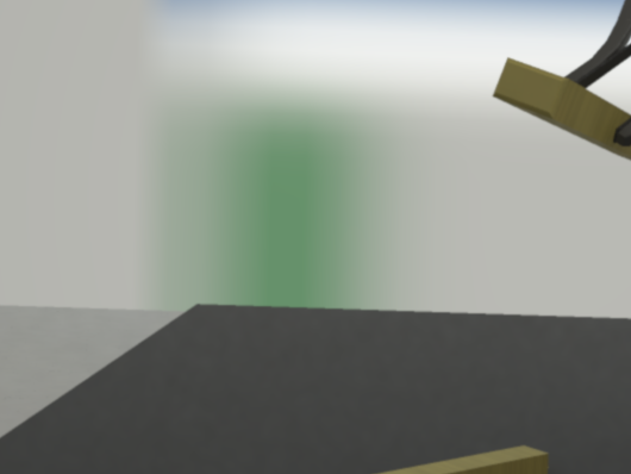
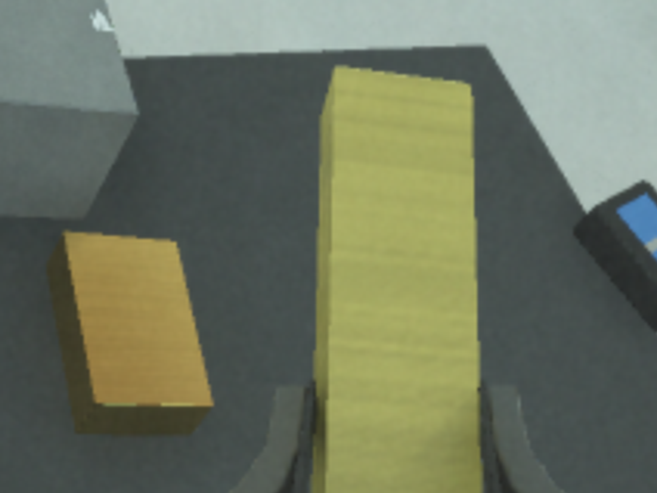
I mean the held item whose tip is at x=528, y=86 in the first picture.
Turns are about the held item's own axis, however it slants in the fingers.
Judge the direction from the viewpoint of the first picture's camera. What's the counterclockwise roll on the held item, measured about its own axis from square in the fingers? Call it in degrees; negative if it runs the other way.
12
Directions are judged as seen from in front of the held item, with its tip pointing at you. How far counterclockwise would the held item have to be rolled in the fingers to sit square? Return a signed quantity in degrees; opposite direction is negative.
-12
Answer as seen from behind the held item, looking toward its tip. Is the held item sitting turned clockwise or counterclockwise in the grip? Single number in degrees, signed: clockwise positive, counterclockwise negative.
12
